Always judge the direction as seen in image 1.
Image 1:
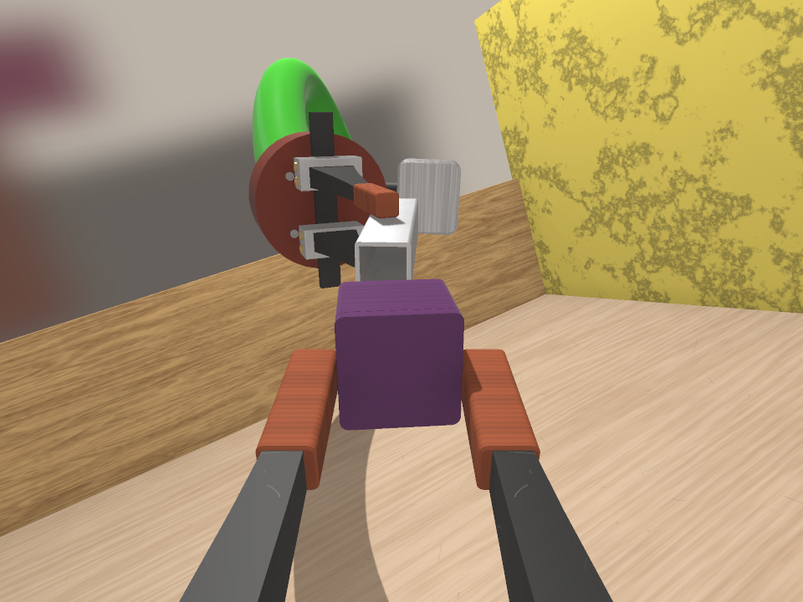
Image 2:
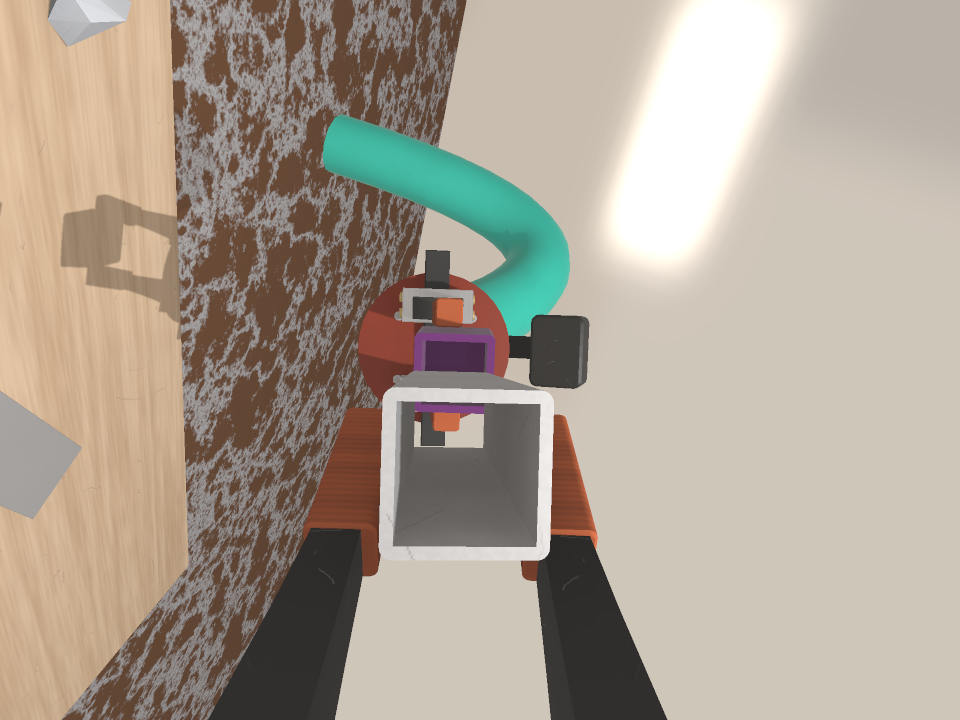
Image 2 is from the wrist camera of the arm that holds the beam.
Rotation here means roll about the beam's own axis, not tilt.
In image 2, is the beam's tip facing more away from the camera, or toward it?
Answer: away
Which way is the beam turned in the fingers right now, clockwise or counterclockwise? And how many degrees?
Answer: clockwise, 1°
